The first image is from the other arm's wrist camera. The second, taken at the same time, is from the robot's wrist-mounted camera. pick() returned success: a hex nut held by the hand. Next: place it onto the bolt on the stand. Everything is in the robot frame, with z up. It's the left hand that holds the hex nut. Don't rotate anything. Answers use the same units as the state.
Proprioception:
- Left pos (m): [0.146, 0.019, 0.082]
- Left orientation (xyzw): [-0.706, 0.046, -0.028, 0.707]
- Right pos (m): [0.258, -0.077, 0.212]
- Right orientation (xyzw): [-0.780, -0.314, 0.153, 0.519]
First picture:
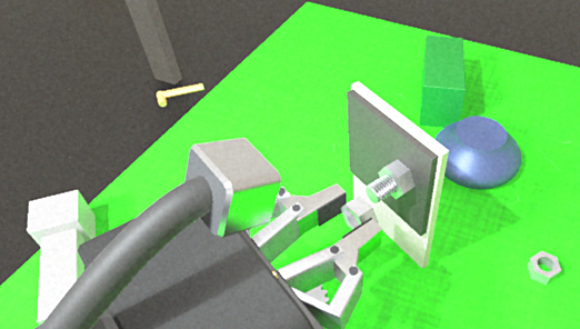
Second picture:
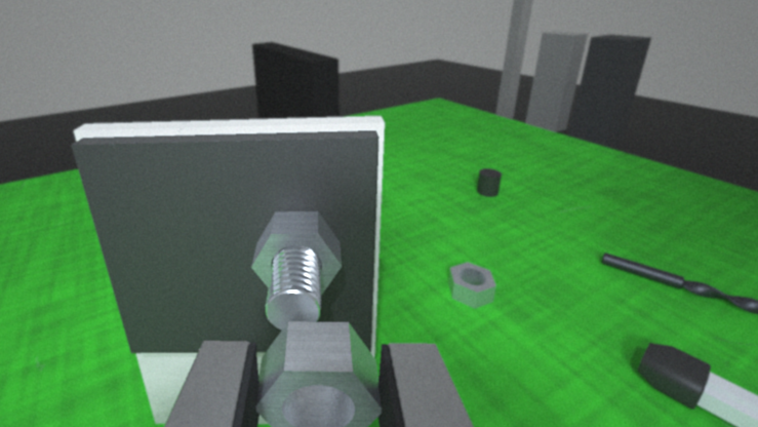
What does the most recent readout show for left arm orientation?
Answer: [-0.706, 0.046, -0.028, 0.707]
